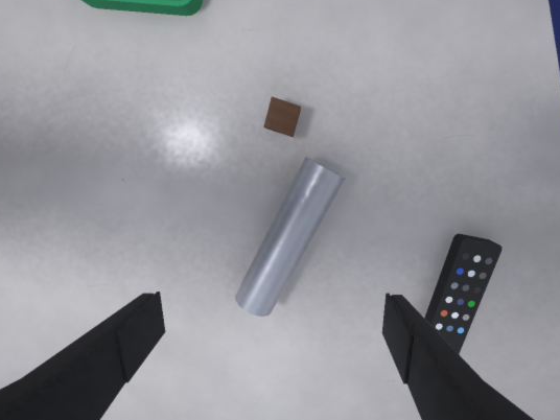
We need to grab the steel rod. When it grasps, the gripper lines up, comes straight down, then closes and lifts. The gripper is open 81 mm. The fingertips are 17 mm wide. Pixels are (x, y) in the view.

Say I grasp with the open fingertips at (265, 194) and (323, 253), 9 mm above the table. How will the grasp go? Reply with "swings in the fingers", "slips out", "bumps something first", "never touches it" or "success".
swings in the fingers
